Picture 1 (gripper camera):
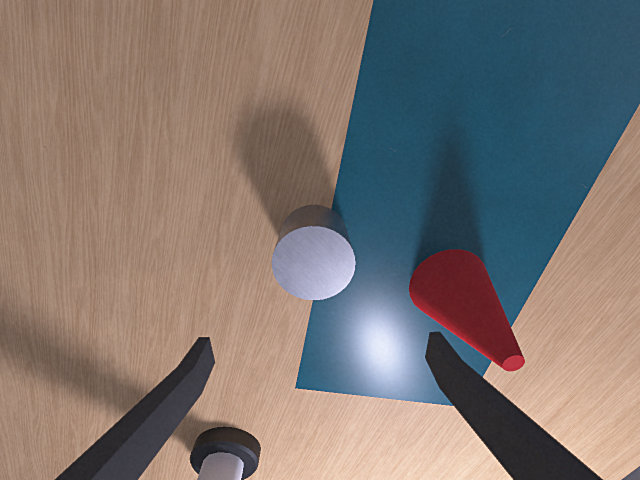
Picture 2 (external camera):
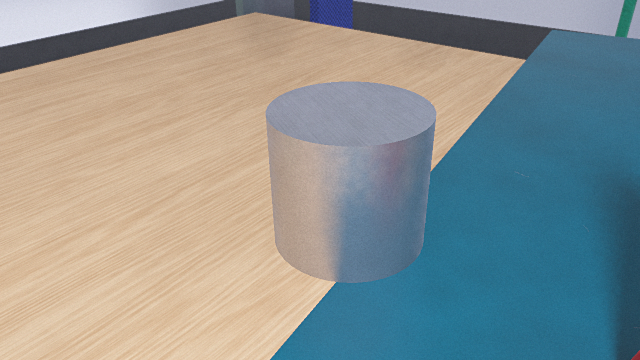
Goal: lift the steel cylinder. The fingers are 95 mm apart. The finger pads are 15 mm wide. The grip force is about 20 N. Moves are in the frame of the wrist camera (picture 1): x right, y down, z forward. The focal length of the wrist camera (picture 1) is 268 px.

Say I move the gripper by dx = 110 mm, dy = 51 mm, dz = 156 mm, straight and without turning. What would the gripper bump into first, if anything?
The plastic cone

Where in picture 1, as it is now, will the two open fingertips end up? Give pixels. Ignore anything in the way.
(380, 337) and (473, 335)

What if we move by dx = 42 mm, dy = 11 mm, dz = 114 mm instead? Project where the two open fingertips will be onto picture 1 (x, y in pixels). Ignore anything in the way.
(313, 308) and (422, 306)

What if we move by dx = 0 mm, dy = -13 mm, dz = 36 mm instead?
(237, 301) and (402, 297)

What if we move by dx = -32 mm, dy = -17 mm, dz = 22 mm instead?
(169, 300) and (350, 296)

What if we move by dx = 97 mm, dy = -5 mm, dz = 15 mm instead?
(419, 326) and (609, 322)
